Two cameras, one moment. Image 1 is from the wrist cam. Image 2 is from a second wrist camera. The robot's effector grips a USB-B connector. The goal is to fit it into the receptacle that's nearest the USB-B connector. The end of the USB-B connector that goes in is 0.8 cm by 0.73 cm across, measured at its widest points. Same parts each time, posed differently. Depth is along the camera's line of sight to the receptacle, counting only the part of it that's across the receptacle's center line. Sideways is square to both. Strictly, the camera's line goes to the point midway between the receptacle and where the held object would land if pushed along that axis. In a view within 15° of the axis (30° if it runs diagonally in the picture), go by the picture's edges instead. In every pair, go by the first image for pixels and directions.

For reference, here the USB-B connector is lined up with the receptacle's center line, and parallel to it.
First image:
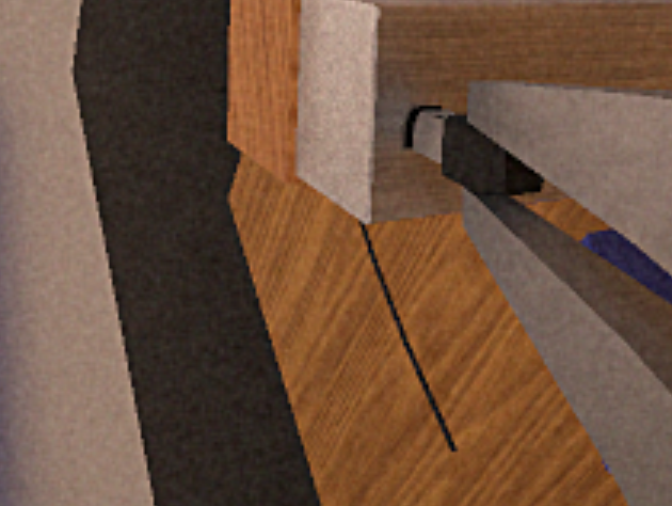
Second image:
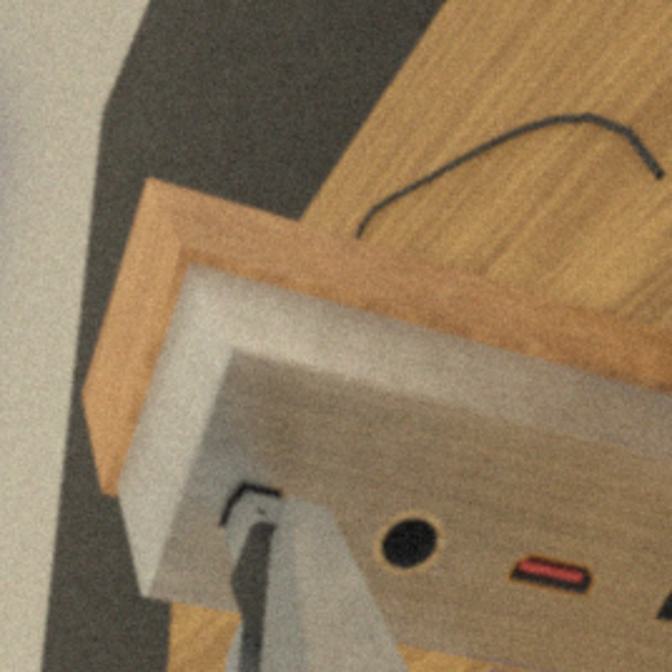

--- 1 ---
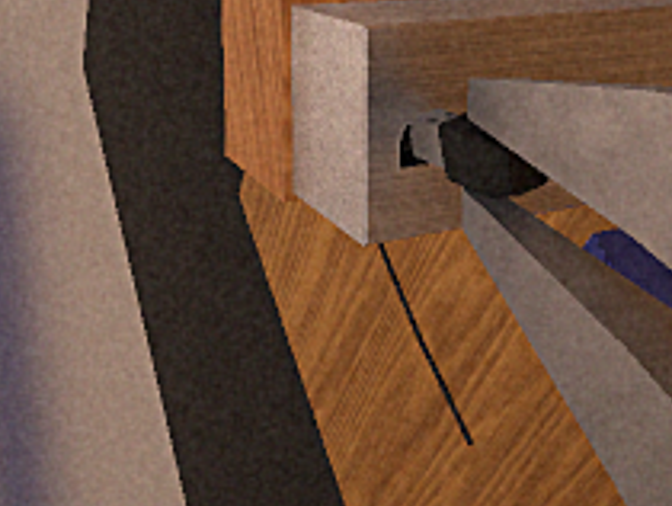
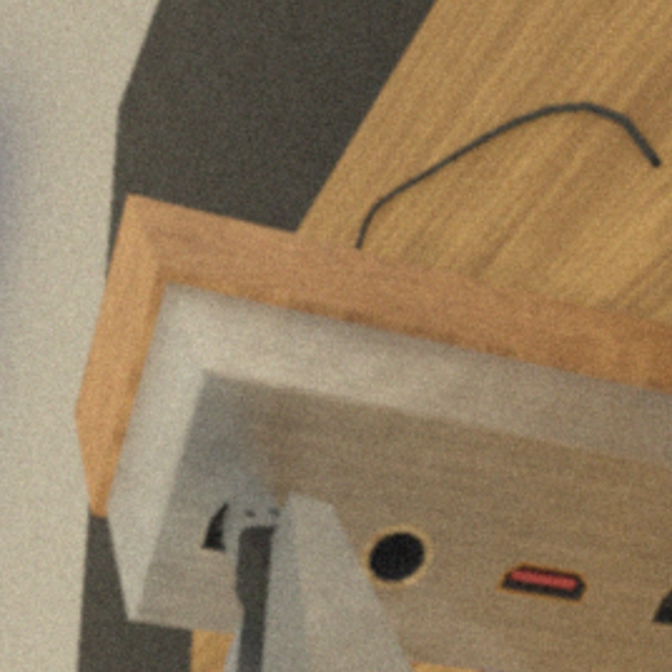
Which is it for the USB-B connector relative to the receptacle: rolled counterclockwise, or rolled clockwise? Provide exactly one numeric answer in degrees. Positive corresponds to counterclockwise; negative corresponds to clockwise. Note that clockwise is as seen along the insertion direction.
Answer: +12
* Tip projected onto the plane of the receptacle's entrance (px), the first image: [426, 130]
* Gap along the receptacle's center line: 0.4 mm
